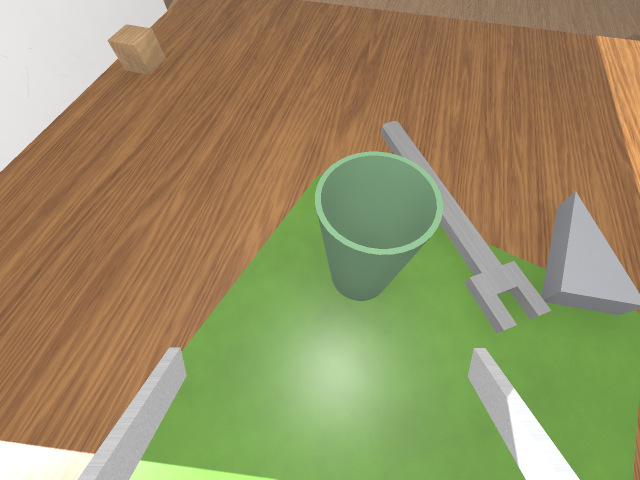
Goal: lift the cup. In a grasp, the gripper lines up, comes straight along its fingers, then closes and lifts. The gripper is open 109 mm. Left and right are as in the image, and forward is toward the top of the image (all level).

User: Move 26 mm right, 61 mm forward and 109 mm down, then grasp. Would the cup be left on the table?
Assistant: Yes
